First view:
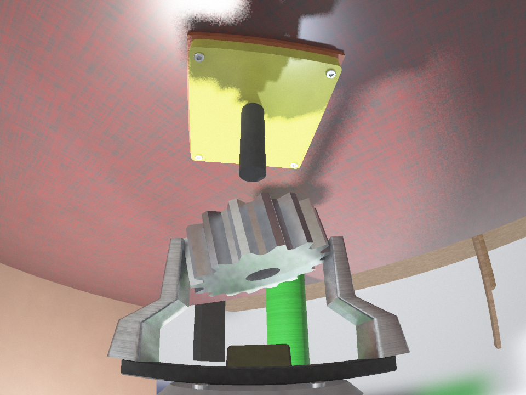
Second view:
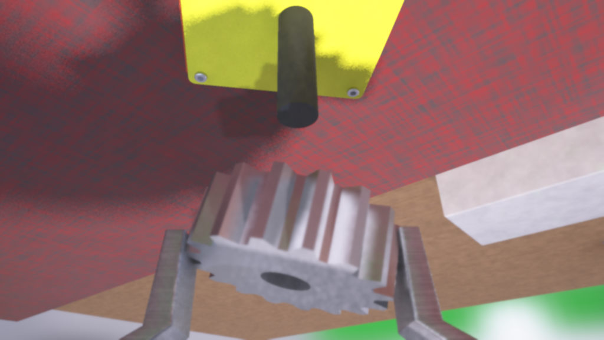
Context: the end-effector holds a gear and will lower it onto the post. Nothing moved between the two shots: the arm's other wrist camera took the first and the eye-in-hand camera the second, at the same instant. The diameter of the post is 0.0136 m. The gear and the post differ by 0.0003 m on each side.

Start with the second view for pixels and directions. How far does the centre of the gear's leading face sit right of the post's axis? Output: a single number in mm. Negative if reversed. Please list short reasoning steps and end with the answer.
Leading end at [301, 216], post at [297, 115]
Gap along the axis ≈ 32.9 mm
Pushed straight on, it lands at [299, 126]
Its miss has a component of 1.6 px right
Scale that way ≈ 3.03 px/mm
Offset = 1.6 / 3.03 = 0.5 mm
Answer: +0.5
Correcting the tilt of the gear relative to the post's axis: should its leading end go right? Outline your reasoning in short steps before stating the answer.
Leading end at [301, 216]
10 mm back along its center line: [293, 247]
If it were straight, that would be at [302, 248]
The difference has a component of 8.3 px left
At about 3.53 px/mm, that's 8.3 / 3.53 = 2.4 mm
Its rear end leans asin(2.4 / 10) = 14° that way, so its leading end points right
Answer: no
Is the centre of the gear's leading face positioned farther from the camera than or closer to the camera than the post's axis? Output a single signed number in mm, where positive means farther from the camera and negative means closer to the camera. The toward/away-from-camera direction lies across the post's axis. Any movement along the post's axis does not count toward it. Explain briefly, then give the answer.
The second view: leading end at [301, 216], post at [297, 115]
The first view: leading end at [250, 230], post at [252, 174]
Let g be the gap along the axis, d the offset away from the second view's camera, and s the offset to the right in the second view
s ≈ 0.5 mm
In the second view it looks 29.4 mm out along the axis: 0.79 g + 0.62 d = 29.4
In the first view it looks 23.6 mm out along the axis: 0.82 g - 0.58 d + 0.02 s = 23.6
Solving: g = 32.8 mm, d = 5.7 mm
Answer: +5.7
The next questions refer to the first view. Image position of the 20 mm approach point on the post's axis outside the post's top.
[252, 210]
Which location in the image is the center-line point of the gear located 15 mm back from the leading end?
[259, 263]
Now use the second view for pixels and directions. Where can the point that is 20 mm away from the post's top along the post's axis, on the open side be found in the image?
[298, 168]
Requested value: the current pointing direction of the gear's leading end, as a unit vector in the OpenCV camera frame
[0.22, -0.84, 0.51]
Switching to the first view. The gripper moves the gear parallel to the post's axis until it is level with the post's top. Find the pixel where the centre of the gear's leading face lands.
[251, 167]
